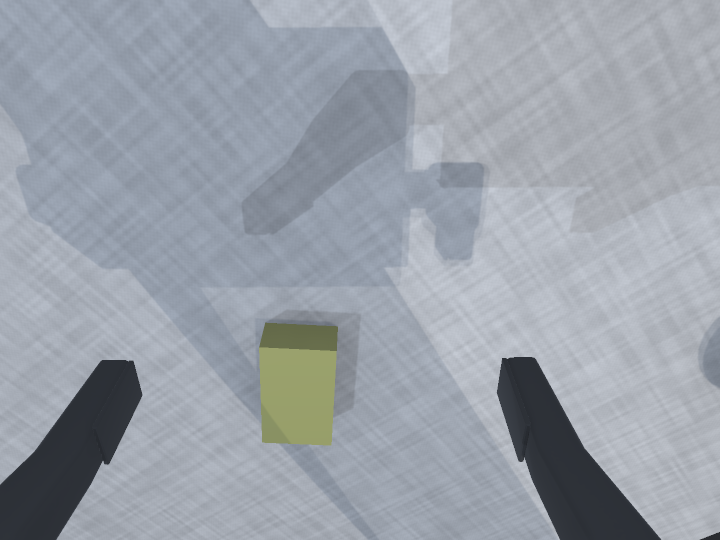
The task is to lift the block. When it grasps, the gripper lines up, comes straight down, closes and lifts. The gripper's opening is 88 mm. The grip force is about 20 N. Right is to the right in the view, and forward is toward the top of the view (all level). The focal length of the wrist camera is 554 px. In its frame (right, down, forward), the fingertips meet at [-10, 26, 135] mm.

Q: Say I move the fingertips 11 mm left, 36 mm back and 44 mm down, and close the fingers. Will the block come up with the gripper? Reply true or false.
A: true
